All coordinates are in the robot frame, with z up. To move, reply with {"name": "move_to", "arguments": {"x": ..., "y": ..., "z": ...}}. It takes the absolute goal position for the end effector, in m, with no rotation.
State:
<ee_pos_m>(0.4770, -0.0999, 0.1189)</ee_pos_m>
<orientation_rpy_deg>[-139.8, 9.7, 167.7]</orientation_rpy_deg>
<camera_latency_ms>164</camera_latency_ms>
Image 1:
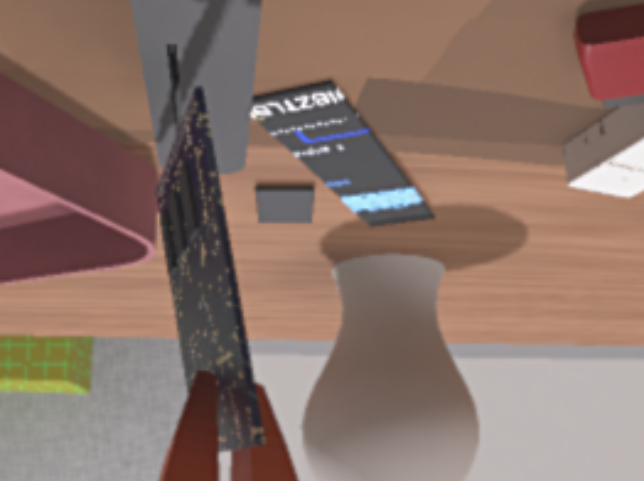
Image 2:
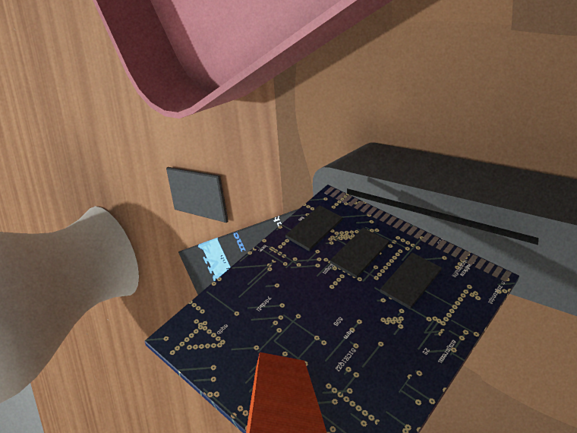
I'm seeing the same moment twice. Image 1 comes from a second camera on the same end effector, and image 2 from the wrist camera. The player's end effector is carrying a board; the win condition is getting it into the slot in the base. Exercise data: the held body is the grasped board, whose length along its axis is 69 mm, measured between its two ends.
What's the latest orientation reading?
[-139.8, 9.7, 167.7]

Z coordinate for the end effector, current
0.1189 m

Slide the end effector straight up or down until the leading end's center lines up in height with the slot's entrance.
{"name": "move_to", "arguments": {"x": 0.4770, "y": -0.0999, "z": 0.1093}}
